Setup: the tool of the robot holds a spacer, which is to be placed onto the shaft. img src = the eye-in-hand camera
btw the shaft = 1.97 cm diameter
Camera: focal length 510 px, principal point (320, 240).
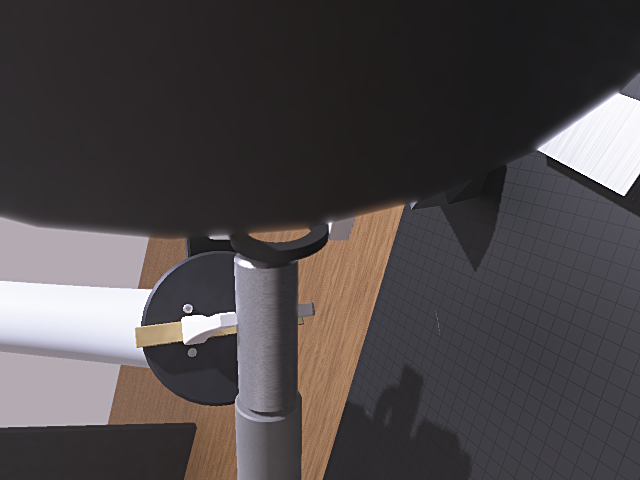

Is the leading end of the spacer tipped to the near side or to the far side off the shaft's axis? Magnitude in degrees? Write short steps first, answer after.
If it were straight, the spacer would be seen about 72° from end-on
It's seen about 61° from end-on
Its rear end leans 72 - 61 = 11° to the near side, so its leading end points to the far side
So: far side, 11°
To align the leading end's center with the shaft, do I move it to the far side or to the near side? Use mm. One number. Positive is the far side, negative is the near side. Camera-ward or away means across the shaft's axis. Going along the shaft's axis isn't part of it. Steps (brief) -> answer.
Leading end at (279, 237), shaft at (266, 251)
Gap along the axis ≈ 3.1 mm
Pushed straight on, it lands at (279, 246)
Its miss has a component of 4.3 px to the far side
Scale that way ≈ 1.04 px/mm
Offset = 4.3 / 1.04 = 4.1 mm
So: -4.1
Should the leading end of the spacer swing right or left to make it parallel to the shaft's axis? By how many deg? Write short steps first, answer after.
Leading end at (279, 237)
10 mm back along its center line: (278, 208)
If it were straight, that would be at (279, 206)
The difference has a component of 1.4 px left
At about 3.28 px/mm, that's 1.4 / 3.28 = 0.4 mm
Its rear end leans asin(0.4 / 10) = 2° that way, so its leading end points right
So: left, 2°
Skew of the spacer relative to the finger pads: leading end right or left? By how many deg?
Can't tell exactly from this view: somewhere between 12° left and 21° right. A closer look or another angle would help.
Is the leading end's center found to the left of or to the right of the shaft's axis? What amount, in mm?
right, 4.2 mm
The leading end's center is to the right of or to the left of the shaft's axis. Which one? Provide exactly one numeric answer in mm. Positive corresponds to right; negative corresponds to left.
+4.2
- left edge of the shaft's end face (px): (240, 251)
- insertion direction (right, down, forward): [-0.02, 0.95, 0.31]
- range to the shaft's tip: 15.7 cm
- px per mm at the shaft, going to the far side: 1.1
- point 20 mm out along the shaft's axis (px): (265, 187)
